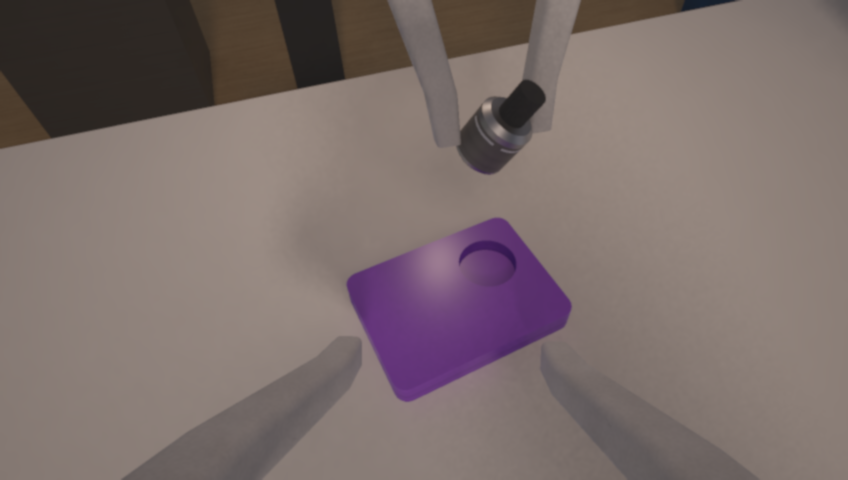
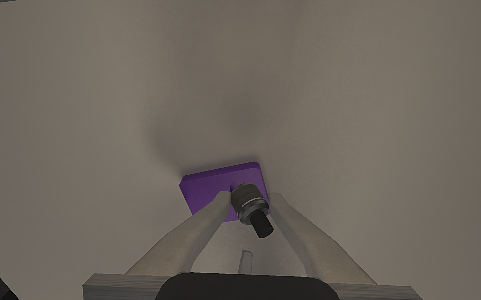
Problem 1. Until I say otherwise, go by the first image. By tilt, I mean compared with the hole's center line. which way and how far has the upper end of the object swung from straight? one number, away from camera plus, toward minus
-4°
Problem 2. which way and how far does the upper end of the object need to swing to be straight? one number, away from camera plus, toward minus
+4°
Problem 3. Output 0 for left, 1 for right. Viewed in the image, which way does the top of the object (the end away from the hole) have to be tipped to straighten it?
0
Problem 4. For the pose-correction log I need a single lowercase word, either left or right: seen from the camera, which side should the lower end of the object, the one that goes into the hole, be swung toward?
right
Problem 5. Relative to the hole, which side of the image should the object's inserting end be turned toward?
Right
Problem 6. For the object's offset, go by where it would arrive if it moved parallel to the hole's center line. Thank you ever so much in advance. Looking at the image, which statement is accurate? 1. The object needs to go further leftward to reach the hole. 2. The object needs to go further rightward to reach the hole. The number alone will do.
2
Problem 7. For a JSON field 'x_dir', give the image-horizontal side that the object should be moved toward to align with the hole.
right
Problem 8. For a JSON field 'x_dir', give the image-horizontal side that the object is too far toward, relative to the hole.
left
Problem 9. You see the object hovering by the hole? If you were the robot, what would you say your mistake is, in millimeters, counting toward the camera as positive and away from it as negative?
-23.0 mm
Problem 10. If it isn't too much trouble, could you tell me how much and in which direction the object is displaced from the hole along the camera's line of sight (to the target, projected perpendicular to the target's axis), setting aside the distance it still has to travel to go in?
23.0 mm away from the camera
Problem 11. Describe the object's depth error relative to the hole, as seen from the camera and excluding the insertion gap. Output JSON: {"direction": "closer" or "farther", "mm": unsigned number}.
{"direction": "farther", "mm": 23.0}
